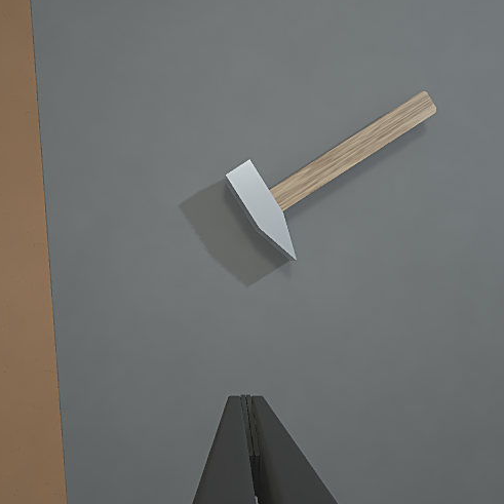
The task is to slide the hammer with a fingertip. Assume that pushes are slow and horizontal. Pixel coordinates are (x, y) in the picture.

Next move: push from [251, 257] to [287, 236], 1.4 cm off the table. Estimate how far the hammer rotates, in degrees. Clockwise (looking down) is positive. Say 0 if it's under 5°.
-23

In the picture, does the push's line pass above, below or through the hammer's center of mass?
Below it

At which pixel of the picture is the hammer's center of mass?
[268, 201]

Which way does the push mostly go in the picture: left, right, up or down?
right
